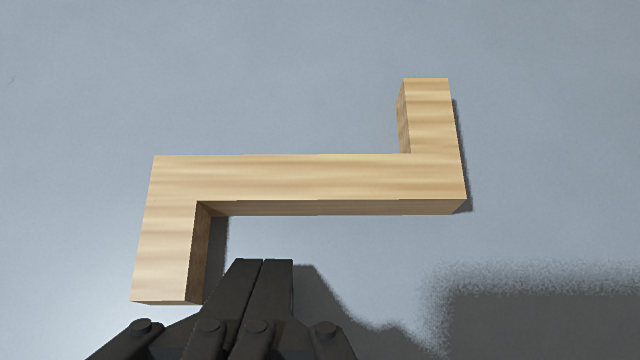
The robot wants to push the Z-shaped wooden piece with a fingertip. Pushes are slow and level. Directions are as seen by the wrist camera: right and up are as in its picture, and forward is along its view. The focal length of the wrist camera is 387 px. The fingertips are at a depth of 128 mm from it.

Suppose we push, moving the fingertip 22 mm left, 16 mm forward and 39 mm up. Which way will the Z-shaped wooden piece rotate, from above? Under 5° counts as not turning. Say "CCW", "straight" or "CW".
CW

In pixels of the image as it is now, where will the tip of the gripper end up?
[212, 175]

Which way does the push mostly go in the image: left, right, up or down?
up

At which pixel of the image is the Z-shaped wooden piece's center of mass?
[307, 186]

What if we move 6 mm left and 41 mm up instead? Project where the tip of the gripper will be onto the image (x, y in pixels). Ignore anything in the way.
[247, 168]

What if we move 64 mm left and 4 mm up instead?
[71, 278]

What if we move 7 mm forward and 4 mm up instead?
[267, 272]

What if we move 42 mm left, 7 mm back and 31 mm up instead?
[128, 198]

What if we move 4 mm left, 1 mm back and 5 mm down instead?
[250, 306]
